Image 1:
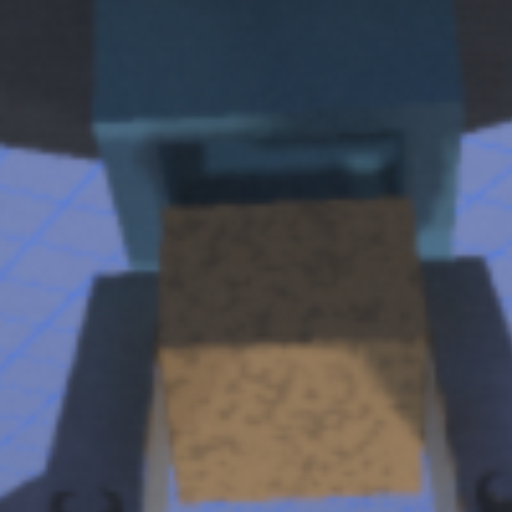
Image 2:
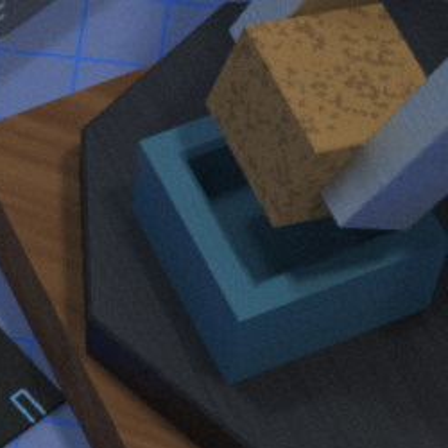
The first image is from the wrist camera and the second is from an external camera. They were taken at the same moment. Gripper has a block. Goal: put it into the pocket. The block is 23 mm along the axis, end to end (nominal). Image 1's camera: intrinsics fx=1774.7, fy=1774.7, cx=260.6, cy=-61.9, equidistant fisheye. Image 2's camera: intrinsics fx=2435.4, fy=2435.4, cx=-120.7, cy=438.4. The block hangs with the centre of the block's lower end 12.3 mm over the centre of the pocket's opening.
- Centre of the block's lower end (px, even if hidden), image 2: (306, 152)
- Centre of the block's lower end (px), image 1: (290, 284)
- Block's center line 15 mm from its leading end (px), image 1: (294, 376)

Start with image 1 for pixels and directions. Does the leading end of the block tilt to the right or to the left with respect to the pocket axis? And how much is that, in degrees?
0 degrees
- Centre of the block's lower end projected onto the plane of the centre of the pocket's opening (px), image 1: (286, 199)
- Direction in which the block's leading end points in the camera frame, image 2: [-0.21, 0.53, 0.82]
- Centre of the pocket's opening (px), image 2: (292, 190)
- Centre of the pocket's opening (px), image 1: (286, 203)

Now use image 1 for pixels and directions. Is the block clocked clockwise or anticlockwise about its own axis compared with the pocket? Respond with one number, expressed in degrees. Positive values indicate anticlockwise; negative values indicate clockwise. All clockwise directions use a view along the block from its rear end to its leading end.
-1

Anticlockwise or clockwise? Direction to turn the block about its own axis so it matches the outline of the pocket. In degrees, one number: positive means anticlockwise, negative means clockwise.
1
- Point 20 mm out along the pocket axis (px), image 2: (304, 131)
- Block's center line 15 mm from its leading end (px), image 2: (335, 101)
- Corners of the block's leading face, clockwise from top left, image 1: (165, 208), (407, 196), (404, 352), (182, 362)
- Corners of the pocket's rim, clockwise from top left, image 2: (186, 156), (327, 103), (400, 225), (256, 280)

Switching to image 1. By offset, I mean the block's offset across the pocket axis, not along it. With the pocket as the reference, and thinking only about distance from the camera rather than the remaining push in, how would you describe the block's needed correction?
Further from the camera

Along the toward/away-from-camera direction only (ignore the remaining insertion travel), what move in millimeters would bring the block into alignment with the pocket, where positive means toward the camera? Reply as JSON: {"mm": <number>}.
{"mm": -1}

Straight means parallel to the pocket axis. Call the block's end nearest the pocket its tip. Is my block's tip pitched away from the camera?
Yes.
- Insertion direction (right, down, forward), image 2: [0.04, 0.45, 0.89]
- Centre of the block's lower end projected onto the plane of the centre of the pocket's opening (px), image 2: (298, 188)

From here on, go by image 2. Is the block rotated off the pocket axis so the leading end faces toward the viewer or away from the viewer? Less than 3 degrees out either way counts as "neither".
Toward

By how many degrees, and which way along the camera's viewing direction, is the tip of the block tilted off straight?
9° toward the camera
